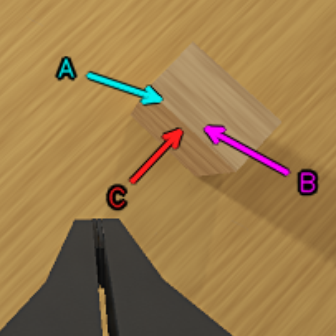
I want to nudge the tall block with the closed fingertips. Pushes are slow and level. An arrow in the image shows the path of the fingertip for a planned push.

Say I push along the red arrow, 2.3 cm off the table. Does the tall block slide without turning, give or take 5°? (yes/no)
yes
